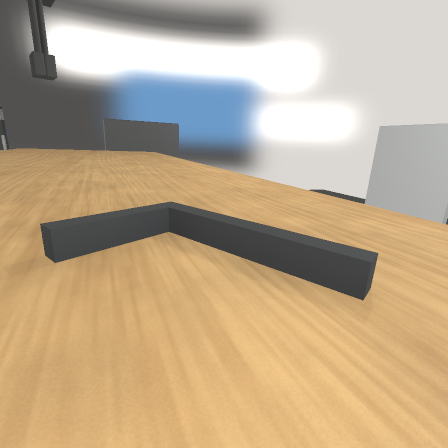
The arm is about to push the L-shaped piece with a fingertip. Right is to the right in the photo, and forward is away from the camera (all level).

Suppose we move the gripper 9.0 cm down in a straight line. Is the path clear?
Yes
